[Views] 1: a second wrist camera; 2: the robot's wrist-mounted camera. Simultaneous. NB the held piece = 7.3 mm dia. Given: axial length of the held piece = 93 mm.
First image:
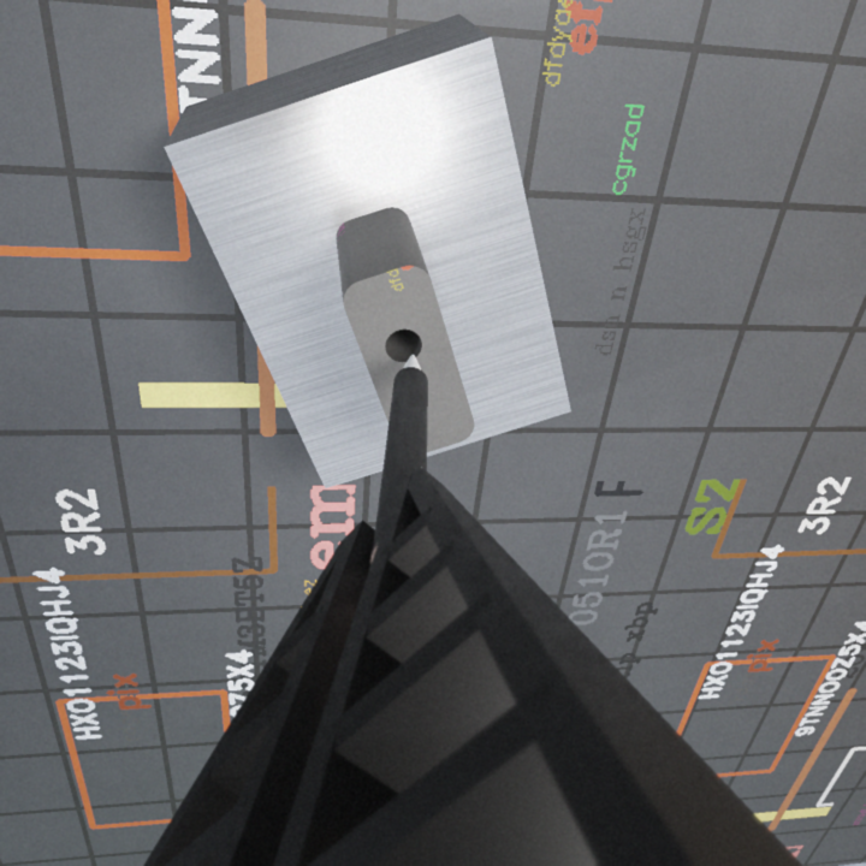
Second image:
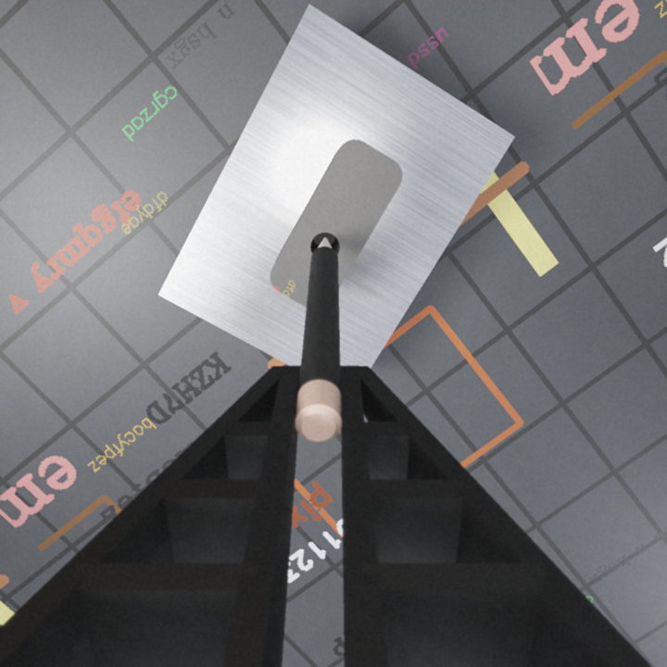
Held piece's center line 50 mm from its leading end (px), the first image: (406, 450)
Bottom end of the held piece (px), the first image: (412, 356)
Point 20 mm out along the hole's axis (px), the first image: (414, 389)
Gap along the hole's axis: 1.7 mm
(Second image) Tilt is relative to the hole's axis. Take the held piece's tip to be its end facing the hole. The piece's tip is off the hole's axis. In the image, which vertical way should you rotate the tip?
Down
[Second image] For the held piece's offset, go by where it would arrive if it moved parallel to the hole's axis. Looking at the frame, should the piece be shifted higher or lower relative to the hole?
Lower
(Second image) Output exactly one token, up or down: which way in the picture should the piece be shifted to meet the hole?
down
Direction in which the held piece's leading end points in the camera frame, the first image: [0.00, -0.42, 0.91]
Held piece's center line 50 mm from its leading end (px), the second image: (322, 311)
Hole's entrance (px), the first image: (403, 345)
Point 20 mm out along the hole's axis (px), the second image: (325, 256)
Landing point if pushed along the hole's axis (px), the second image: (325, 238)
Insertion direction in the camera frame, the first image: [-0.14, -0.56, 0.82]
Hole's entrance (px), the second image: (325, 247)
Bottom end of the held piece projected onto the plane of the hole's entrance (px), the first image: (412, 352)
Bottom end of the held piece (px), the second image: (325, 238)
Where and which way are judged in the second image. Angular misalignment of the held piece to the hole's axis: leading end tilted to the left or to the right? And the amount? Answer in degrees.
Right, 1 degree
